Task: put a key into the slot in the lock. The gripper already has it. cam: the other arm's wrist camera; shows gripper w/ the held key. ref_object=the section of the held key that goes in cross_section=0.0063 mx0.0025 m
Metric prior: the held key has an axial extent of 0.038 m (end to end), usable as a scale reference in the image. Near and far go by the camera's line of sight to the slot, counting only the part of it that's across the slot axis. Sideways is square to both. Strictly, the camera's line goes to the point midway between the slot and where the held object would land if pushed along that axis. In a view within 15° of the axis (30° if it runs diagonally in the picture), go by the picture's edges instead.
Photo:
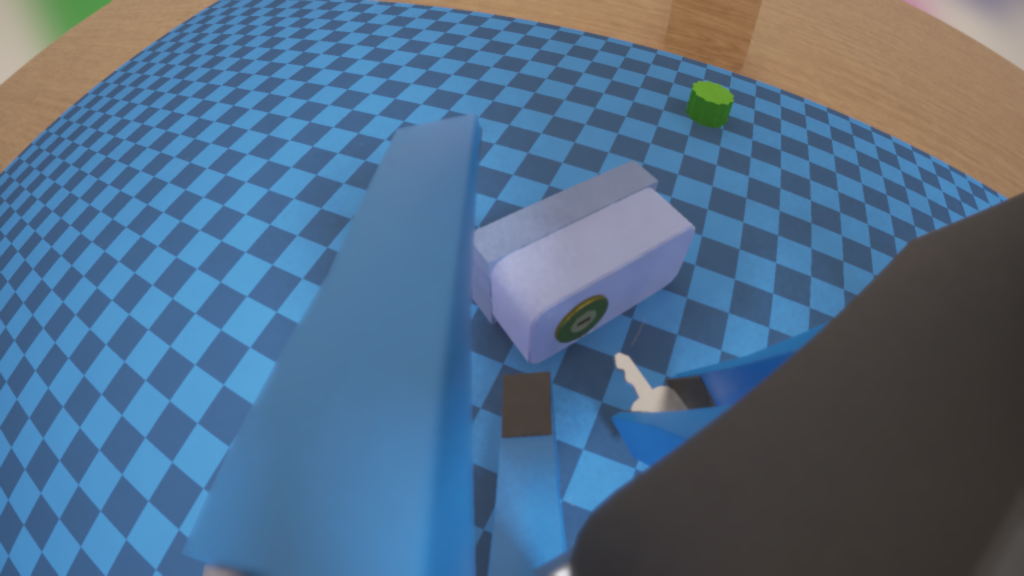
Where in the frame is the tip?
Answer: (616, 355)
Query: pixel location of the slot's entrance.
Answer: (583, 321)
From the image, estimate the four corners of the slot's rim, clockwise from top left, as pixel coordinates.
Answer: (577, 323), (590, 315), (589, 319), (576, 327)
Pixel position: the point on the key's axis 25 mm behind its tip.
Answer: (655, 410)
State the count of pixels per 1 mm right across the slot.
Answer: 2.6
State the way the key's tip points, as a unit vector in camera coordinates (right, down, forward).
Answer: [-0.50, -0.74, 0.44]
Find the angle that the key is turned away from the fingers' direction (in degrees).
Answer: 71 degrees
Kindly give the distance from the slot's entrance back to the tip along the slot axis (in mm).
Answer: 20.6 mm
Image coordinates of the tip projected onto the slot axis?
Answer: (616, 360)
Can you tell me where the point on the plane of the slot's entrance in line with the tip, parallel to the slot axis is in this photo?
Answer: (582, 315)
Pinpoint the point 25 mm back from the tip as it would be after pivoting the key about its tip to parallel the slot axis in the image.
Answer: (659, 406)
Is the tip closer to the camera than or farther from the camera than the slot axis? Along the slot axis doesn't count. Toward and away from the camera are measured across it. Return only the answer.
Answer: closer
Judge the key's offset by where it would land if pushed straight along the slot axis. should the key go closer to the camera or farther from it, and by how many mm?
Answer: farther from the camera, 5.2 mm
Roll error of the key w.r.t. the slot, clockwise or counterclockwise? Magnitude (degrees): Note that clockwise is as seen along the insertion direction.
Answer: 0 degrees
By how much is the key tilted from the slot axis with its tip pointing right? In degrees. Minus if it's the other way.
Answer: +4
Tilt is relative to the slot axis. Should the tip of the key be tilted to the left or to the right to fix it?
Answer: The tip should be tilted to the left.
